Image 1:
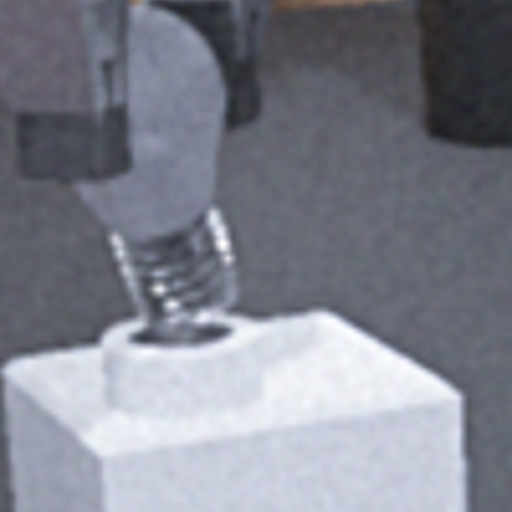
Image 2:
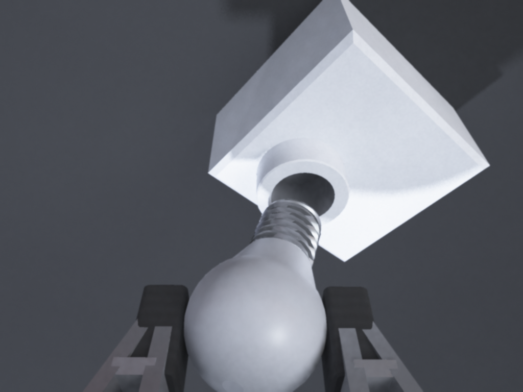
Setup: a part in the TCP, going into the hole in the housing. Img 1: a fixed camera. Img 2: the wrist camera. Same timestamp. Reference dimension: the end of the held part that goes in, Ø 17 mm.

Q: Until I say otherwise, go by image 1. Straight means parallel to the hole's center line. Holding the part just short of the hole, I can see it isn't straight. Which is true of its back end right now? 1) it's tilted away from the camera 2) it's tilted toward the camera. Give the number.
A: 2
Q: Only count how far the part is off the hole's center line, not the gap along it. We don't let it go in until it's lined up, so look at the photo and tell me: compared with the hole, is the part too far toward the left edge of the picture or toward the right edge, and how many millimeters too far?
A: Toward the right edge, 1.8 mm
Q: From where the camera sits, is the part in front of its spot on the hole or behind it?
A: in front
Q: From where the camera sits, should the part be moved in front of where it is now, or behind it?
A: behind
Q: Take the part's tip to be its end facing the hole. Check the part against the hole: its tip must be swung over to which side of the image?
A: Left
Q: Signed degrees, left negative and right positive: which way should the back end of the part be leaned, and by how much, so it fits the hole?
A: +12°
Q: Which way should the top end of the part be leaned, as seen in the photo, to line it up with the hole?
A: Right
